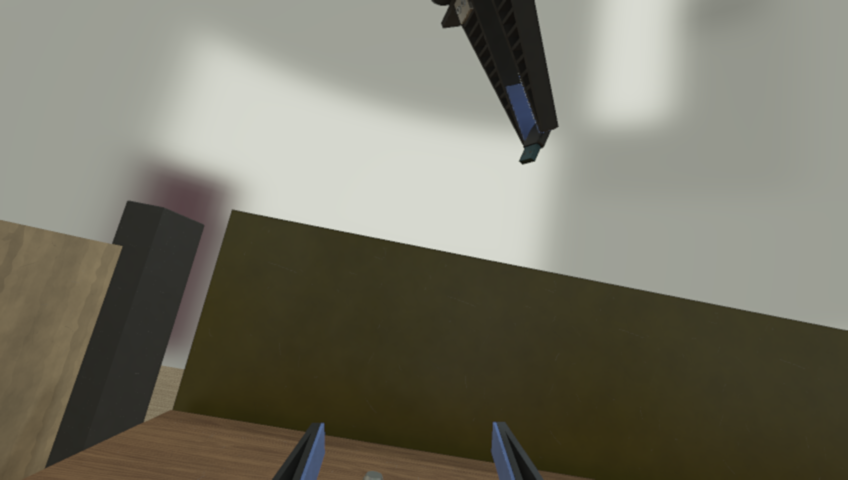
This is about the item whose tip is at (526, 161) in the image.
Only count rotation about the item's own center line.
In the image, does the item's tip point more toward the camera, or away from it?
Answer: toward
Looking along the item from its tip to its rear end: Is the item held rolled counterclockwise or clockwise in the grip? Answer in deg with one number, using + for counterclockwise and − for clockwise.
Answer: -14
